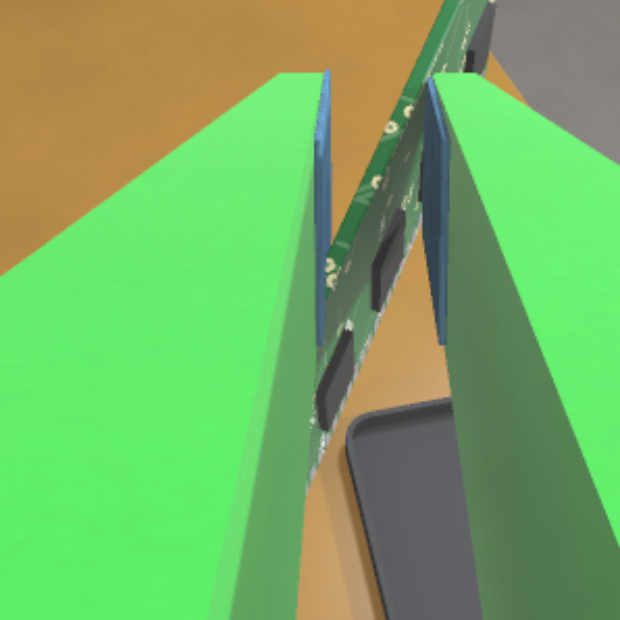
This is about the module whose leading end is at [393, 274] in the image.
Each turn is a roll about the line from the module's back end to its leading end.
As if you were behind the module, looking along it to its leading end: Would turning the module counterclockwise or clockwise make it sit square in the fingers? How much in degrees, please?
counterclockwise, 22 degrees
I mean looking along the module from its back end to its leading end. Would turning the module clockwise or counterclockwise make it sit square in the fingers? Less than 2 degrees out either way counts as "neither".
counterclockwise
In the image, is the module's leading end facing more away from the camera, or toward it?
away
